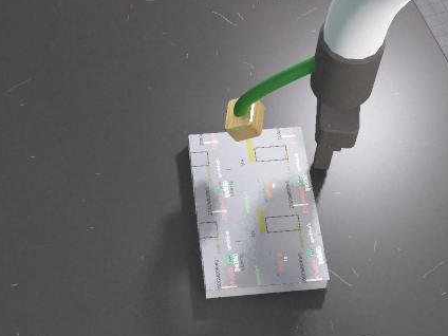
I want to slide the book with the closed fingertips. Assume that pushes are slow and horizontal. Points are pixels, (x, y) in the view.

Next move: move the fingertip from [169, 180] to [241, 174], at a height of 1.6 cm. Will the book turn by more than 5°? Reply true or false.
true
